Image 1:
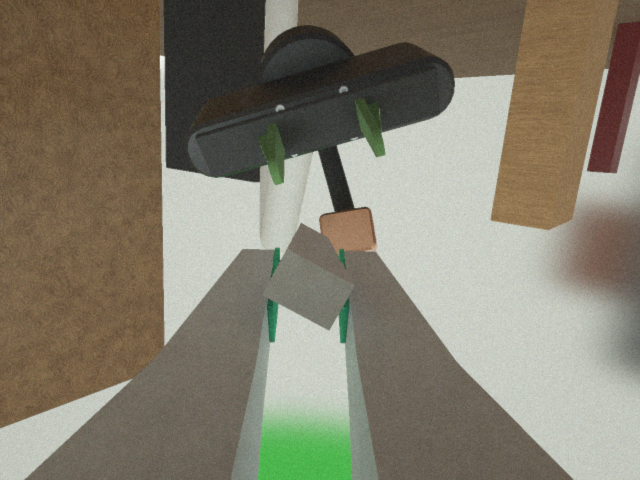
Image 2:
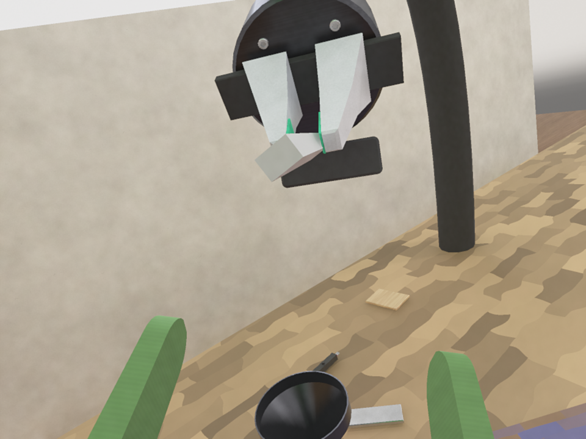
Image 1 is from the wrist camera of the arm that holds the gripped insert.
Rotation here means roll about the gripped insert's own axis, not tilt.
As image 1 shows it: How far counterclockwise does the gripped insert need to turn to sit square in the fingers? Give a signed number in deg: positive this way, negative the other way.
28
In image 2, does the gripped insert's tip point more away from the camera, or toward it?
toward
